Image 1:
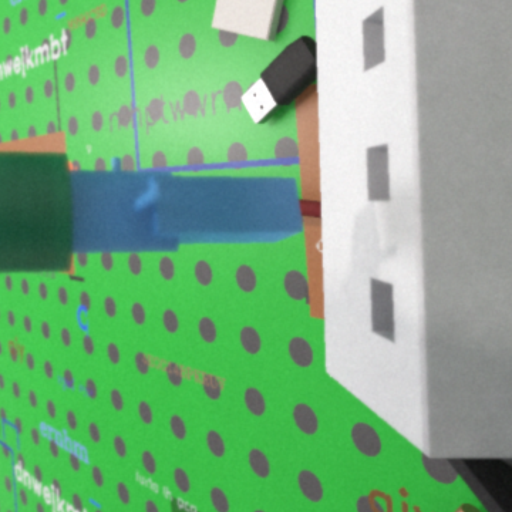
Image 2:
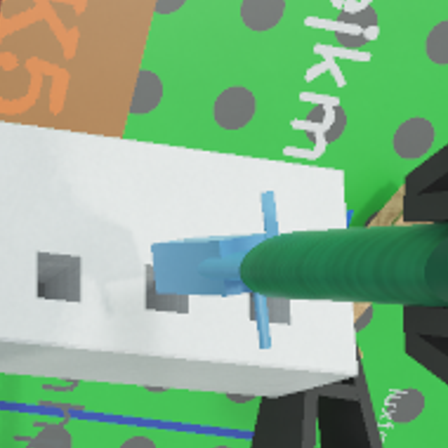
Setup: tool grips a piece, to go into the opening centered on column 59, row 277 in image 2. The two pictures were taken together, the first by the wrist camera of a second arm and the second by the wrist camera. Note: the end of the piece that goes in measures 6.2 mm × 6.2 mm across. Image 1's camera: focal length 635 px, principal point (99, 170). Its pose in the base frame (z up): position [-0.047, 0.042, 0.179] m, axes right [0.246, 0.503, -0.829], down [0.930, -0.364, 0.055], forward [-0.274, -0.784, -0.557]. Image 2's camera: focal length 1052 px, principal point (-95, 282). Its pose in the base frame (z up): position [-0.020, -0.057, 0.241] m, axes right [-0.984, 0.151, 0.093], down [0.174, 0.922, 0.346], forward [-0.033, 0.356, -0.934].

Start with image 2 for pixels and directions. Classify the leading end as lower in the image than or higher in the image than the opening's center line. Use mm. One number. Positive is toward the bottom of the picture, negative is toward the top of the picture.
1
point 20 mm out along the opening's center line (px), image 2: (123, 231)
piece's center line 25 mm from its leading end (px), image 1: (73, 210)
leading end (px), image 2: (174, 264)
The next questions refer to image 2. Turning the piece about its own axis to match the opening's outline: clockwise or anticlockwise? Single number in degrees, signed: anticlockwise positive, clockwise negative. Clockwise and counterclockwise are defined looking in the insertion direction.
-14
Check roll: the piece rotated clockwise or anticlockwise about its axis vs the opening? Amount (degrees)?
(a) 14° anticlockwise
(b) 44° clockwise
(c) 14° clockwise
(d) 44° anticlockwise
a
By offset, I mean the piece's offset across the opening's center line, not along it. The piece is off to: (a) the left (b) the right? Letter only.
b
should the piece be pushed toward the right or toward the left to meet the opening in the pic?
toward the left
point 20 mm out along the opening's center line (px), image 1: (205, 309)
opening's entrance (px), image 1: (382, 308)
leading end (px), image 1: (286, 210)
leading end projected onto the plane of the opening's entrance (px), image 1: (378, 209)
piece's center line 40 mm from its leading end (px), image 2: (391, 264)
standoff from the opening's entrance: 11 mm
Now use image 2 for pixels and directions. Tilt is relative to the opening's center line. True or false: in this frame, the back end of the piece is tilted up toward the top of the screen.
False
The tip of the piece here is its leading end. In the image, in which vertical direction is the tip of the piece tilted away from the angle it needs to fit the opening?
Up
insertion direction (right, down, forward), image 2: [-0.23, 0.25, 0.94]
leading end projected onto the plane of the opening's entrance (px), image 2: (137, 286)
